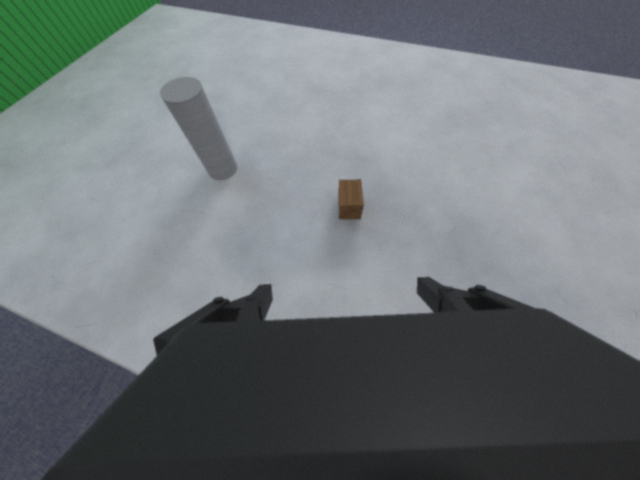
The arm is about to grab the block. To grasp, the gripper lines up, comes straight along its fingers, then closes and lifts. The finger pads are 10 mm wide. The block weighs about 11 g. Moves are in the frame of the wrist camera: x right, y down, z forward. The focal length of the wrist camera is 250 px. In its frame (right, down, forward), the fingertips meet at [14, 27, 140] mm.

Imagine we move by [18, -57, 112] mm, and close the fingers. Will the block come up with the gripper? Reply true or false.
true
